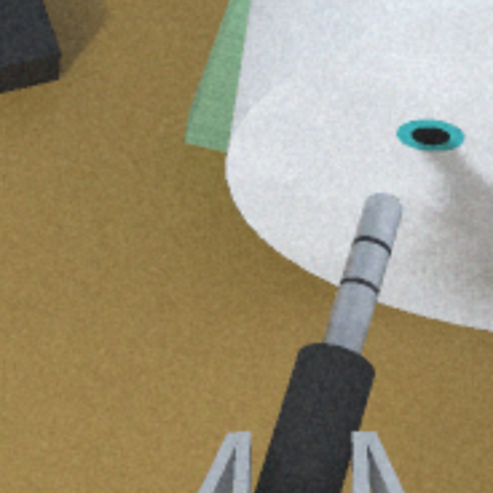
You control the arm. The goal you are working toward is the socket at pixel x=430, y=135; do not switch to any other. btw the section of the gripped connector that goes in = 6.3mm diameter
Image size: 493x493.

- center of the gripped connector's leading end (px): [385, 201]
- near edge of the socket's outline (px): [432, 126]
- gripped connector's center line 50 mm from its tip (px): [300, 483]
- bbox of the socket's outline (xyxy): [410, 126, 450, 145]
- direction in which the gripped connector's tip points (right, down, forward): [0.28, -0.91, 0.30]
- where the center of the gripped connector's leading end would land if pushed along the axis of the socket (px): [399, 101]
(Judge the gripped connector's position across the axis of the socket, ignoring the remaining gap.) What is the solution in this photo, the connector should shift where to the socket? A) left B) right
B
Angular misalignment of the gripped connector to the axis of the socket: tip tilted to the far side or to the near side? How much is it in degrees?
far side, 12°
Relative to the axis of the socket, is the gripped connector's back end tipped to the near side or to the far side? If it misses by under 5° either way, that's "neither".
near side
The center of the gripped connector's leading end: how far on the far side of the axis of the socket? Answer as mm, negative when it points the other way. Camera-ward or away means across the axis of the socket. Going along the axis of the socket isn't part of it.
-10.7
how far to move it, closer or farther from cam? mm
farther, 10.7 mm
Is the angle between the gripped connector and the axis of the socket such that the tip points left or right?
right
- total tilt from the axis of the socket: 14°
